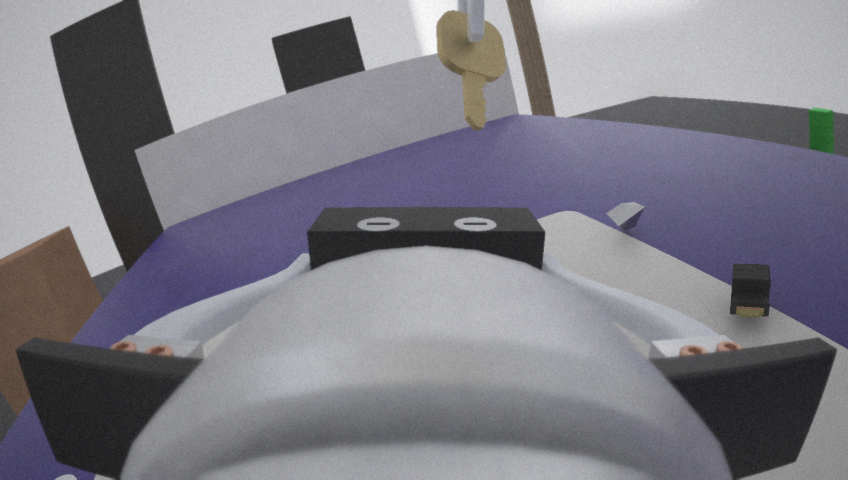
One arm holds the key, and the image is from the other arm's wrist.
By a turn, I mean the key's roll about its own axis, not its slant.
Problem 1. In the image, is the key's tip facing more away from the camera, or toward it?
toward
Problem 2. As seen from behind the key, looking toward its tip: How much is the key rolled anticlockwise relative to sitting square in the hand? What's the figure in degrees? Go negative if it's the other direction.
17
